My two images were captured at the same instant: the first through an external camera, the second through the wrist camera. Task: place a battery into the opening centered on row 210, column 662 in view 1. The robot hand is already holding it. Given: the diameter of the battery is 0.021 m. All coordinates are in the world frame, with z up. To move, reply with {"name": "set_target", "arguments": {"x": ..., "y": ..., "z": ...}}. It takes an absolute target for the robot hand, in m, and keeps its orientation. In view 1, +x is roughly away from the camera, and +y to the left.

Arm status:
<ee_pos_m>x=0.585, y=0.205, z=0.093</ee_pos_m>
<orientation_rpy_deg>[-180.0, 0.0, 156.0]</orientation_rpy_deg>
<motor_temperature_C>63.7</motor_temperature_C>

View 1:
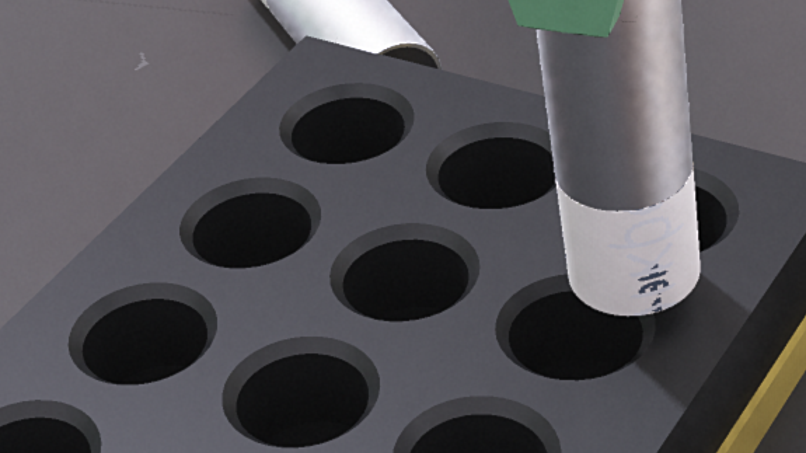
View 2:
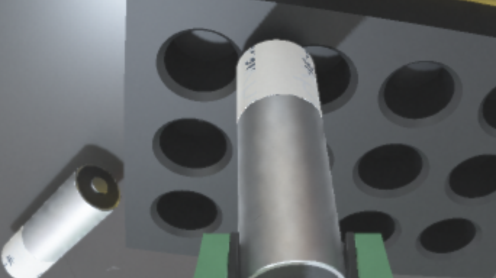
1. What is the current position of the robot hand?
x=0.585, y=0.205, z=0.093
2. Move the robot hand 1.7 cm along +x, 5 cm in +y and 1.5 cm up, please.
{"name": "set_target", "arguments": {"x": 0.602, "y": 0.255, "z": 0.108}}
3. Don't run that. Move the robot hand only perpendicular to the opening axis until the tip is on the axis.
{"name": "set_target", "arguments": {"x": 0.605, "y": 0.198, "z": 0.093}}
